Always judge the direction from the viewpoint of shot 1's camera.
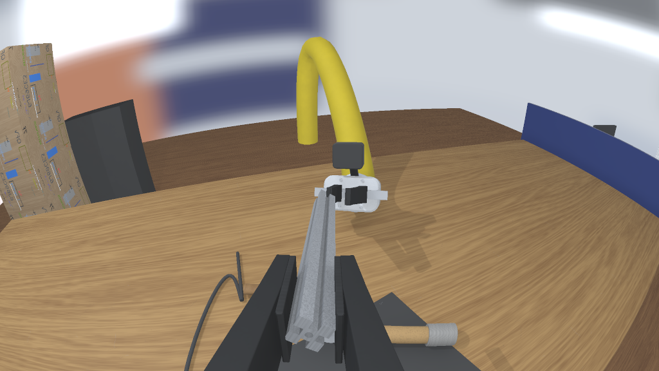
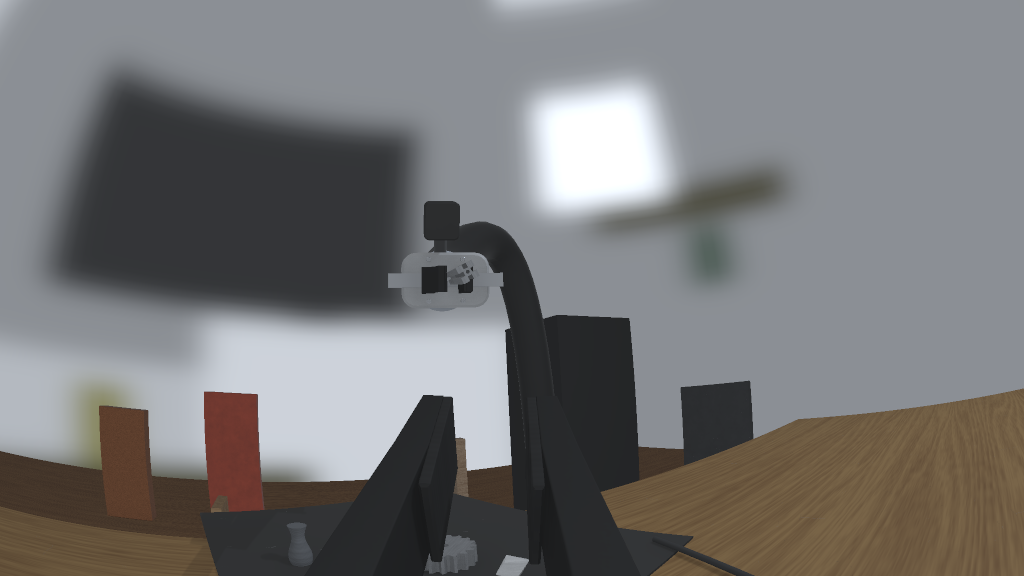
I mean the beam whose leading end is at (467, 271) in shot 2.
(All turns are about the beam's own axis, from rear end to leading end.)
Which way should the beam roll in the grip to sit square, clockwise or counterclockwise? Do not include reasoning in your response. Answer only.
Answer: Counterclockwise
